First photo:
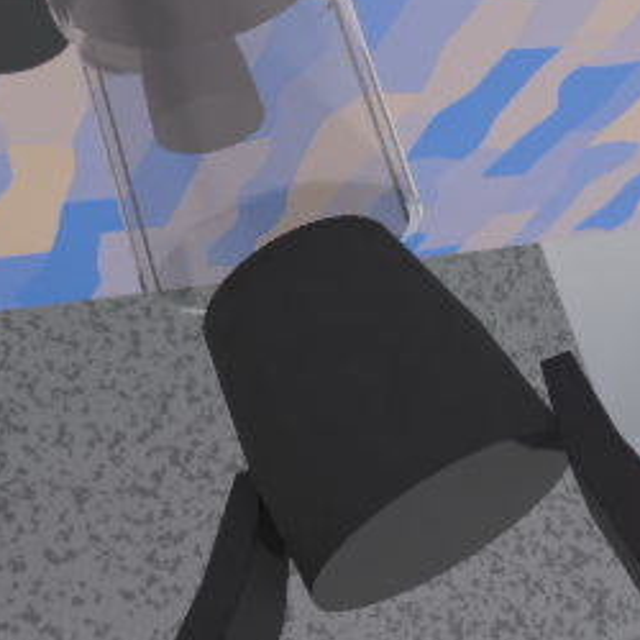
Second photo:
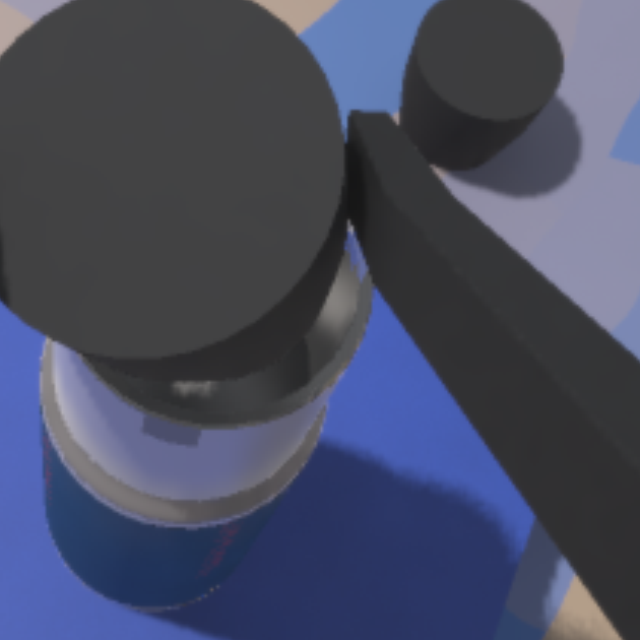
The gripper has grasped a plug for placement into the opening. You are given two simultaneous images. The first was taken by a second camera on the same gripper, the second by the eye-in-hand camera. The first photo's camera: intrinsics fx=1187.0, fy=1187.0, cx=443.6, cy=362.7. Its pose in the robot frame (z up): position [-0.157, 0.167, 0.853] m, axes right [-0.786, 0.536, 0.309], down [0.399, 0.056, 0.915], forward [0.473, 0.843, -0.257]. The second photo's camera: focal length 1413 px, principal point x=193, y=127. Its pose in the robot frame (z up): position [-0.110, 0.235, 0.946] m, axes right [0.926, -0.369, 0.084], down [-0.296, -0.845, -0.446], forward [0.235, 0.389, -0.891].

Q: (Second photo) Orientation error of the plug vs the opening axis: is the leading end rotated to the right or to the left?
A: right
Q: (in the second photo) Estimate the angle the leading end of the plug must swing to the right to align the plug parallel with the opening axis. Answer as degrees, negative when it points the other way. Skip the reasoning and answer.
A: -13
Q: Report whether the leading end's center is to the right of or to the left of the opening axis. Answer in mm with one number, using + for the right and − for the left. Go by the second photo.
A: -0.5
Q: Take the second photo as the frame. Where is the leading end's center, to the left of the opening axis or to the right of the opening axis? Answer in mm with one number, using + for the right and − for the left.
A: -0.5
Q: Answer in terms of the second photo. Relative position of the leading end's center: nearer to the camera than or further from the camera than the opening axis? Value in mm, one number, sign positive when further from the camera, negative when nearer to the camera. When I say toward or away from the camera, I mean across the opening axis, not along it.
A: -1.5
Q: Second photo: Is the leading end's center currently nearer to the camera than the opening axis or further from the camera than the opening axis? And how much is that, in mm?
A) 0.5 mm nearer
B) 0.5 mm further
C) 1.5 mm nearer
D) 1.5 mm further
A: C
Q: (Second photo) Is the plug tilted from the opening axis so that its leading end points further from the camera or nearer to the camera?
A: further
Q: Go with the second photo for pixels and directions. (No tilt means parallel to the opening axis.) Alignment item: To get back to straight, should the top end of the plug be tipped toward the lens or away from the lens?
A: The top end should be tipped 11° away from the lens.
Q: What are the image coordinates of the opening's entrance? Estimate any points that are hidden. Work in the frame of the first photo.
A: x=285, y=253
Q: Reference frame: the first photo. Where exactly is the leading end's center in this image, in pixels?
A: x=300, y=290
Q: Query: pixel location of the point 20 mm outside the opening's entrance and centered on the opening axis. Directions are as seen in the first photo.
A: x=329, y=397
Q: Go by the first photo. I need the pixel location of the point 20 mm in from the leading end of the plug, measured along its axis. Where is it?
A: x=378, y=414
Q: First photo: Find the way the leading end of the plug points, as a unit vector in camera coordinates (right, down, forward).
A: [-0.51, -0.76, 0.39]
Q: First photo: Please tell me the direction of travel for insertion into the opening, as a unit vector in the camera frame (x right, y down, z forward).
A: [-0.31, -0.92, 0.26]
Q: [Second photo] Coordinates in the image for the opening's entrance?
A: x=214, y=268
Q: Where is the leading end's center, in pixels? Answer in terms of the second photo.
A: x=212, y=260
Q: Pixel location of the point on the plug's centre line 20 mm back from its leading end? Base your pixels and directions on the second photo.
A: x=179, y=210
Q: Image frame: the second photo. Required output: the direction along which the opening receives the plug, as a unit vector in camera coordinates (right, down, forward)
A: [-0.08, 0.45, 0.89]
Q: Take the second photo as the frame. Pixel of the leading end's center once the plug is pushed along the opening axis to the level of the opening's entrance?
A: x=207, y=279
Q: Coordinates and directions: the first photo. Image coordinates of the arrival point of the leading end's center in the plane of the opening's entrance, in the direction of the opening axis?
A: x=287, y=248
